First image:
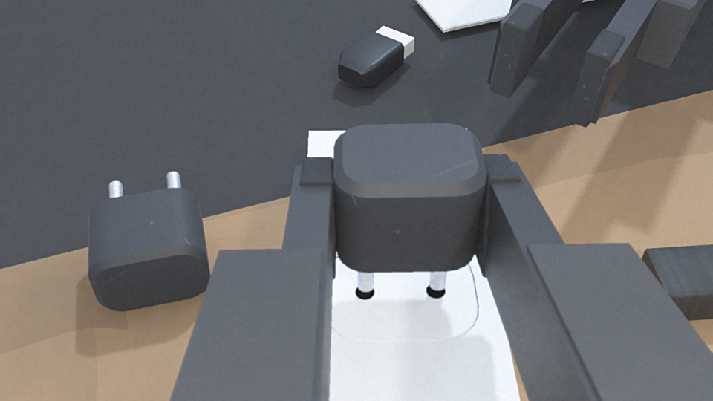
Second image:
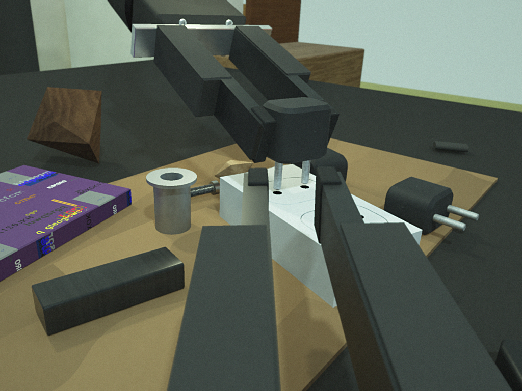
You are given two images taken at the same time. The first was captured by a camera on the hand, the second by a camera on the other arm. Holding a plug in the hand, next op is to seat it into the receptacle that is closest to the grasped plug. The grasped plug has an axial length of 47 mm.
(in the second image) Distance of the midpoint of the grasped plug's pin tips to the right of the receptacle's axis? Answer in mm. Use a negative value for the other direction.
-0.3
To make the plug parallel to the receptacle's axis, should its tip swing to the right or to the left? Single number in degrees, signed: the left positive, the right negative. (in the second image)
0
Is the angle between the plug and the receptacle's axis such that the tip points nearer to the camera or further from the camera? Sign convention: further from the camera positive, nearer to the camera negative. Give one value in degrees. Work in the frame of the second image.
0
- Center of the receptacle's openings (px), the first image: (400, 291)
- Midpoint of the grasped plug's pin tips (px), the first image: (401, 285)
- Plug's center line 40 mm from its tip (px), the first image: (407, 173)
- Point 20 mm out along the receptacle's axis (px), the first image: (403, 240)
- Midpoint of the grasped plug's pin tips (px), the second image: (291, 185)
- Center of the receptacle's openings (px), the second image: (291, 189)
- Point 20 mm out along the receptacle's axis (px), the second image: (294, 155)
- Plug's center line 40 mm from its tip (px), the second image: (296, 114)
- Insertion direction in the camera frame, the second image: [-0.05, 0.92, 0.39]
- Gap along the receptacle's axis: 2.5 mm
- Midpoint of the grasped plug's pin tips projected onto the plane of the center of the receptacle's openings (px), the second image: (290, 189)
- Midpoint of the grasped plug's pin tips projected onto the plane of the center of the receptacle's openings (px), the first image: (401, 291)
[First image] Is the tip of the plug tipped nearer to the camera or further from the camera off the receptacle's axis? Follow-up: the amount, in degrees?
0°
